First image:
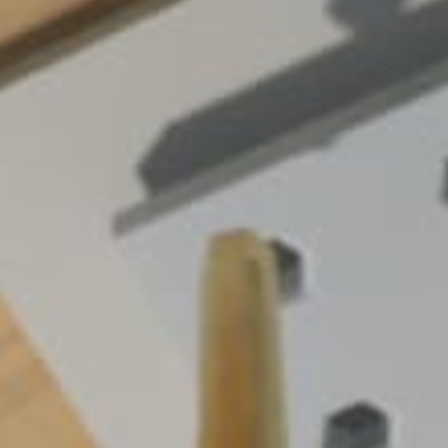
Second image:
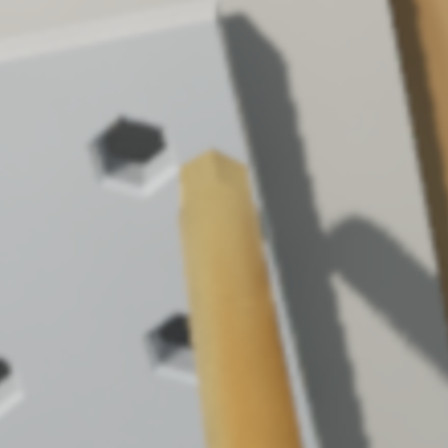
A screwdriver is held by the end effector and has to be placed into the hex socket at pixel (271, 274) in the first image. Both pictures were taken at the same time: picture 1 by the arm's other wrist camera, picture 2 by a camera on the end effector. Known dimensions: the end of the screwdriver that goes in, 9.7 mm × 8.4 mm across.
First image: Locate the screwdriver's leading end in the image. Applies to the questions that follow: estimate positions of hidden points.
[237, 258]
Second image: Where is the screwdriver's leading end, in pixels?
[212, 181]
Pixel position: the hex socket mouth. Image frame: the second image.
[133, 156]
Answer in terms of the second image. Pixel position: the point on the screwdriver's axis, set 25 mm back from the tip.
[228, 283]
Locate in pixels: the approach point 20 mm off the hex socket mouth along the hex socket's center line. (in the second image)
[125, 233]
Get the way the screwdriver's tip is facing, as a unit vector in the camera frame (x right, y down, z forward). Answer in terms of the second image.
[-0.09, -0.54, 0.84]
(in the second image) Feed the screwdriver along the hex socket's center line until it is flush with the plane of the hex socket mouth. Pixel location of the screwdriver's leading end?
[213, 137]
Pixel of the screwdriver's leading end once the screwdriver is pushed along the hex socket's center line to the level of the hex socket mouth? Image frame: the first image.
[232, 213]
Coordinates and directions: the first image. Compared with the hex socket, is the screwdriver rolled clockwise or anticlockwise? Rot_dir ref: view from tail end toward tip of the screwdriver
clockwise
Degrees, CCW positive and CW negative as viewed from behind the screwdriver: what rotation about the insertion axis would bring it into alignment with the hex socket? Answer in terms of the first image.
12.0°
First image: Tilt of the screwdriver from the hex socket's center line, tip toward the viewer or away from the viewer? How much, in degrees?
4.8 degrees away
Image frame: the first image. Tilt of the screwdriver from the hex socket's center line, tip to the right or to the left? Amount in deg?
1.6 degrees right
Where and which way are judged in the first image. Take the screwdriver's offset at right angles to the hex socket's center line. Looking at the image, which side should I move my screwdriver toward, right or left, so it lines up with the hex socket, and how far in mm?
Right, 4.2 mm
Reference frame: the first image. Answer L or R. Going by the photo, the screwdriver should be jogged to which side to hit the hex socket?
R
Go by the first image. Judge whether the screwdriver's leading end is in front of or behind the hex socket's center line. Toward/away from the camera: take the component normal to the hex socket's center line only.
in front
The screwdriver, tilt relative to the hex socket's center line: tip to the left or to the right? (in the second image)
left
